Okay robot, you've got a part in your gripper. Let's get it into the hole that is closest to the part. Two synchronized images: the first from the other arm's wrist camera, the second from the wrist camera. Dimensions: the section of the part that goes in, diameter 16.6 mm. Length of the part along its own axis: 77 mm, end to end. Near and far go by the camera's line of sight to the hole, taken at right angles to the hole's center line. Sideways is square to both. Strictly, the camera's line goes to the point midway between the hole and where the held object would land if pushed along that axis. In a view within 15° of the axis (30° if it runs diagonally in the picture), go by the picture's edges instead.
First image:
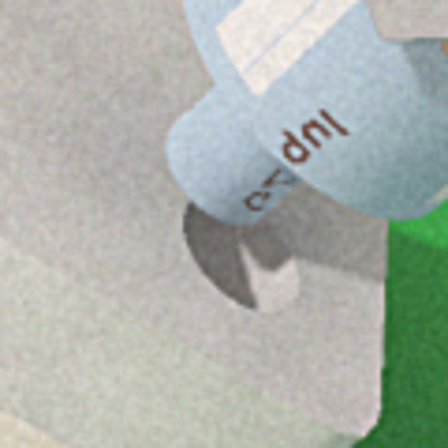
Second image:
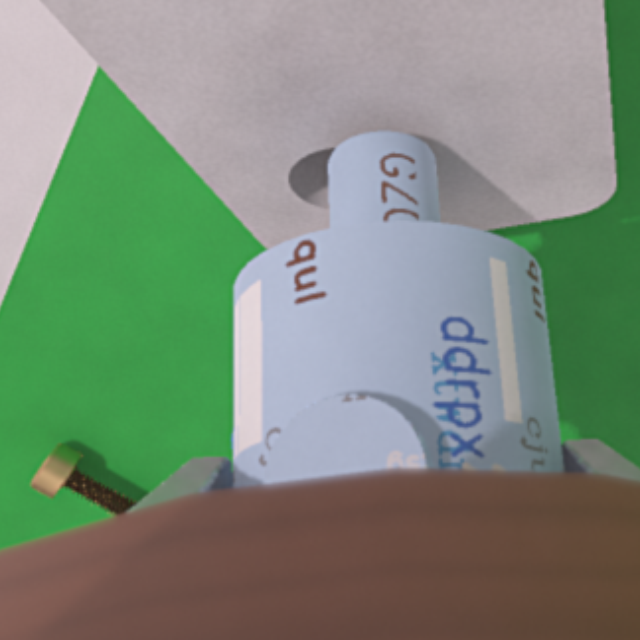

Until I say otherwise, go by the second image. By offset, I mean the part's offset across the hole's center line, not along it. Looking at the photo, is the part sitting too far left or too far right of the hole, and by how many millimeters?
Too far right, 6 mm
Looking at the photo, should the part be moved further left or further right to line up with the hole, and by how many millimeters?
Further left, 6 mm
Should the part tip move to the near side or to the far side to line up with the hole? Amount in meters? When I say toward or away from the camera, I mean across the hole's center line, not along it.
0.009 m to the far side
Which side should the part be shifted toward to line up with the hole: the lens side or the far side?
the far side
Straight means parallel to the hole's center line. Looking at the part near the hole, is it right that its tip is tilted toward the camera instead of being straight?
Yes
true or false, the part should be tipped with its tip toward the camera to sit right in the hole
false
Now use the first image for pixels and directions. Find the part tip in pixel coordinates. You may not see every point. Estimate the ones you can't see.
(213,175)
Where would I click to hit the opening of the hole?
(241,253)
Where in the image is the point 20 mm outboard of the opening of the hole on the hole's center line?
(334,162)
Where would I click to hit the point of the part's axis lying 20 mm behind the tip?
(309,84)
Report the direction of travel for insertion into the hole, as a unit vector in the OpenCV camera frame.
[-0.63, 0.51, 0.58]
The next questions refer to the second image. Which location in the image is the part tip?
(381,160)
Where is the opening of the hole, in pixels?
(346,180)
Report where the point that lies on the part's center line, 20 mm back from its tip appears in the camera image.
(388,278)
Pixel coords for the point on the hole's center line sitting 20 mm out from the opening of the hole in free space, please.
(349,289)
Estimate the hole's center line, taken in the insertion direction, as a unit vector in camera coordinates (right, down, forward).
[-0.05, -0.94, 0.35]
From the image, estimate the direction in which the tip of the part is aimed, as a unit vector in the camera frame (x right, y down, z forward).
[-0.06, -0.95, 0.31]
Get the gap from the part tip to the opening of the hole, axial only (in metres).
0.002
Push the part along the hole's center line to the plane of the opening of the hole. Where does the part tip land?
(381,147)
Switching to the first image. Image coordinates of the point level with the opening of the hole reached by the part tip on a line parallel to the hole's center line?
(203,185)
